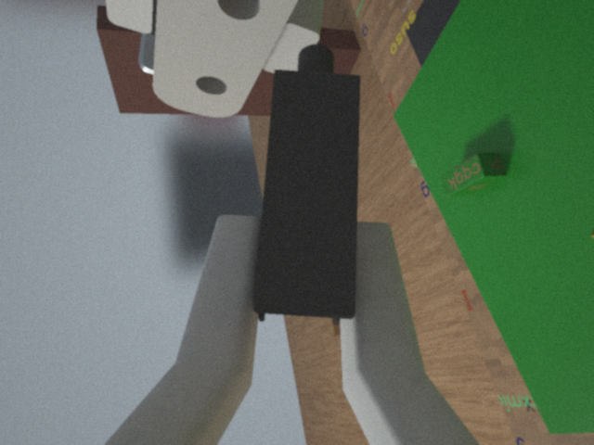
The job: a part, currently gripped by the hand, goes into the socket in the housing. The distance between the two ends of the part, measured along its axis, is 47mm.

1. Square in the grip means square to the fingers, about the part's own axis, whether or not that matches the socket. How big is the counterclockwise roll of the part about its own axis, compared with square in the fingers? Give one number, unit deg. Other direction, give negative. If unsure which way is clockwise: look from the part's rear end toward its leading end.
0

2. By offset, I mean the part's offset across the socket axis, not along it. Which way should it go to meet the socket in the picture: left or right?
Left

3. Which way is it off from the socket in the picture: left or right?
Right

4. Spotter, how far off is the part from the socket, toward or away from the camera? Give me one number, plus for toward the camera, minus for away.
-4 mm

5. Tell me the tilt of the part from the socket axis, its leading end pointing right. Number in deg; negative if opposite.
1

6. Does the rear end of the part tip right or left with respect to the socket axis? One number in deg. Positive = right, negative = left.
-1

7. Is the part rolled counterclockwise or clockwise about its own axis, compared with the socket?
Counterclockwise

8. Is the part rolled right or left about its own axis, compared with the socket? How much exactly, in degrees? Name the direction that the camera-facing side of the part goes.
Left, 22 deg

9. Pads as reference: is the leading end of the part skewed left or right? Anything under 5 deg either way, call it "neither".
neither

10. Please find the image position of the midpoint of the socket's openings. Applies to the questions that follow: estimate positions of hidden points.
(223, 51)

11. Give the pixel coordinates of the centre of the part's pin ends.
(311, 96)

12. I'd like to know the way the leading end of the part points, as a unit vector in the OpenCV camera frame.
[0.06, -0.97, 0.24]

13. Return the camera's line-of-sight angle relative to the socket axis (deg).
52 deg

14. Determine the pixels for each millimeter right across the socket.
4.8

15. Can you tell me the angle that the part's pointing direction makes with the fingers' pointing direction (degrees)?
22 deg

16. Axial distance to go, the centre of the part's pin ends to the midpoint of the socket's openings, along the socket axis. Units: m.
0.006 m

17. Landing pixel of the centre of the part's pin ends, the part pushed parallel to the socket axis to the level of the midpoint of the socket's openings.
(312, 73)

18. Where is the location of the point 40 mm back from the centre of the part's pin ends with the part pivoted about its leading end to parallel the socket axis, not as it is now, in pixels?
(304, 275)
